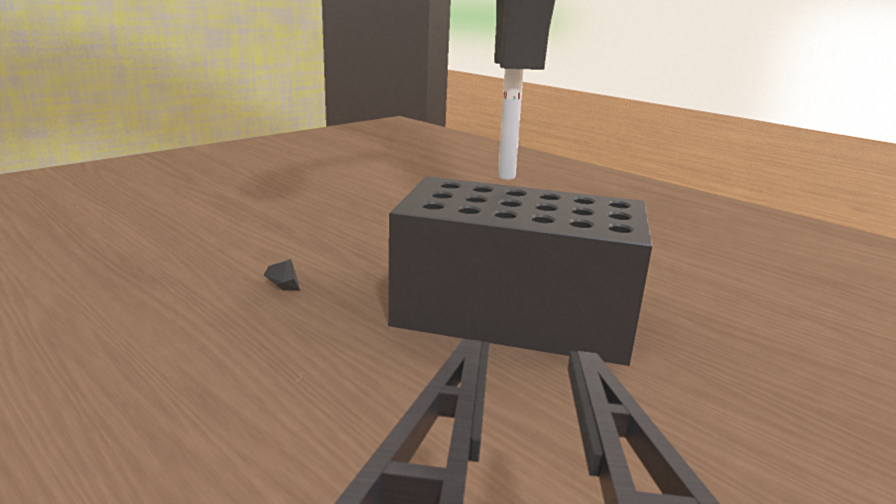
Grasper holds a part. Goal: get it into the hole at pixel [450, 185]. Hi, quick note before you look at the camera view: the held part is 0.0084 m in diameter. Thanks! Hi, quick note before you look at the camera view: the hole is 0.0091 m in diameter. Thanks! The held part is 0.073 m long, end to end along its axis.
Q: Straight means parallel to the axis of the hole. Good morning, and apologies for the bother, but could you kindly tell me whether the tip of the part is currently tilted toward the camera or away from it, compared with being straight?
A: Toward
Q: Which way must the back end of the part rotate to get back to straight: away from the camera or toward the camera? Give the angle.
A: Toward the camera, 4°
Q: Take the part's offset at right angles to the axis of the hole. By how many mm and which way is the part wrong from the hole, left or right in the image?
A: 26.5 mm right
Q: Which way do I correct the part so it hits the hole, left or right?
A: left
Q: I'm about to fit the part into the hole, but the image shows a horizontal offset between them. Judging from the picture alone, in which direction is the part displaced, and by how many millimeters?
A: Right, 26.5 mm.
